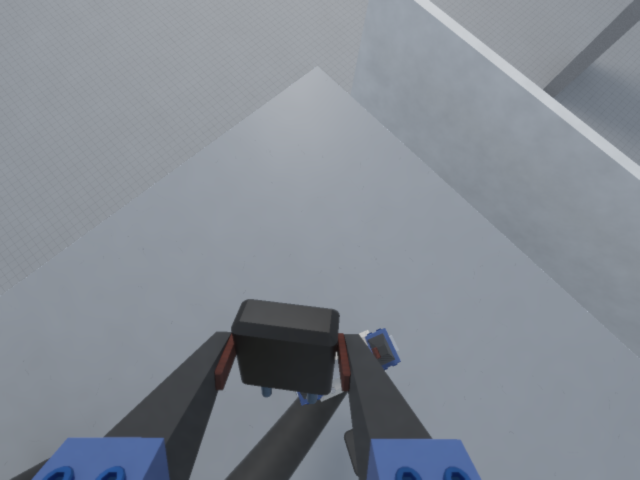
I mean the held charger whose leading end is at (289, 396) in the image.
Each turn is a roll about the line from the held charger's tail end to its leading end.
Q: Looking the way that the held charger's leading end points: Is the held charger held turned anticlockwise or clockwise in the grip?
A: Clockwise

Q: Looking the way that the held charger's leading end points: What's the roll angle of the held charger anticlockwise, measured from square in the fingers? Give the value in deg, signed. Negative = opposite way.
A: -7.4
